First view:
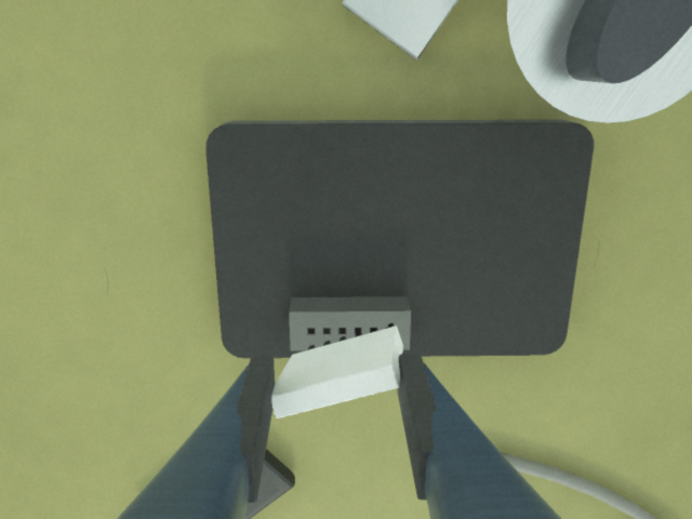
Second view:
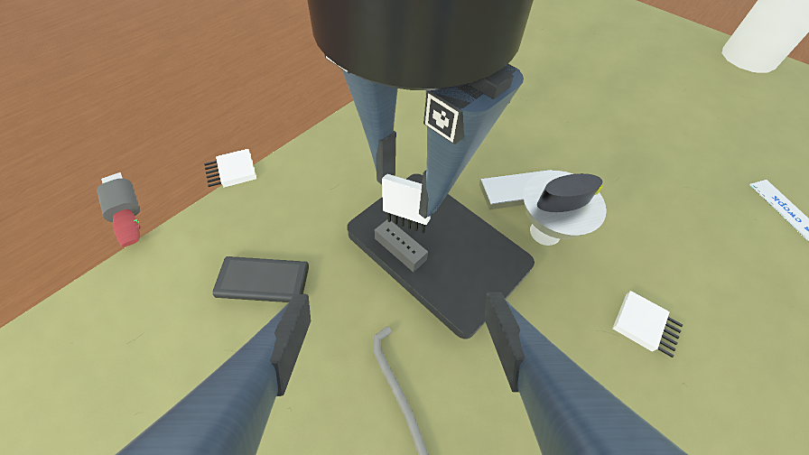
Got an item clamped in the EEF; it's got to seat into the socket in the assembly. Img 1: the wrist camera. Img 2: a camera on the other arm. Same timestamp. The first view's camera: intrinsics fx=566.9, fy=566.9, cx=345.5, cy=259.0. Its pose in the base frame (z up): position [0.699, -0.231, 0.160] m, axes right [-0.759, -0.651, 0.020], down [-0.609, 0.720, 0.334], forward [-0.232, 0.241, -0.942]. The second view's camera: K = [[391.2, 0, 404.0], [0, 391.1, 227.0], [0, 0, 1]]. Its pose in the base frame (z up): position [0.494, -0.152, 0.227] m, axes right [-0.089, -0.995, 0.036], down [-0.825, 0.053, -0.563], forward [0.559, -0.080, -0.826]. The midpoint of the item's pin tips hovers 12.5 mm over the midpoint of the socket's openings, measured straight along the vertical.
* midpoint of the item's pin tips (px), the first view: (351, 336)
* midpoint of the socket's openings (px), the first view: (350, 331)
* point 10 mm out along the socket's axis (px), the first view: (351, 345)
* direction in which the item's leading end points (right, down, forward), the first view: [0.13, -0.22, 0.97]
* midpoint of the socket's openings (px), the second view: (400, 240)
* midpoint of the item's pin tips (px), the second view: (406, 226)
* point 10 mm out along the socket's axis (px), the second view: (401, 232)
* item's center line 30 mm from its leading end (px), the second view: (406, 193)
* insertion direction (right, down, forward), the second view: [-0.04, 0.56, 0.83]
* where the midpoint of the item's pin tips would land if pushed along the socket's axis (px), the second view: (405, 236)
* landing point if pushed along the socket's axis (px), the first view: (350, 318)
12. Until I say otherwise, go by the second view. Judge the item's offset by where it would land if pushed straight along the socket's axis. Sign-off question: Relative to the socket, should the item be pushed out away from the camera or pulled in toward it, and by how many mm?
In toward the camera, 3.3 mm
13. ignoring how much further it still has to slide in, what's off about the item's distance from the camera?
it's too far
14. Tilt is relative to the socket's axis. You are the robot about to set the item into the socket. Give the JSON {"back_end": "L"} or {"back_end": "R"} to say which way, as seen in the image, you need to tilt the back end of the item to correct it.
{"back_end": "R"}
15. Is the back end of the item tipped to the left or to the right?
left
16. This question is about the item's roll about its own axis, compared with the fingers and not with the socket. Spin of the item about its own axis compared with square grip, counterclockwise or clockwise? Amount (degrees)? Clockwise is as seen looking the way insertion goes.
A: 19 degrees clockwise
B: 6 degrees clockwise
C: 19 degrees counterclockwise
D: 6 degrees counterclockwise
C
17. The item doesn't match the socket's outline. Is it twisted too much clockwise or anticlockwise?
anticlockwise
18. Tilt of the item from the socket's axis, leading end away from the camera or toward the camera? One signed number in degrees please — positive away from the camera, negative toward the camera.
-11
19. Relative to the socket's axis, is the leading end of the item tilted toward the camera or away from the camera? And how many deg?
toward, 11 degrees
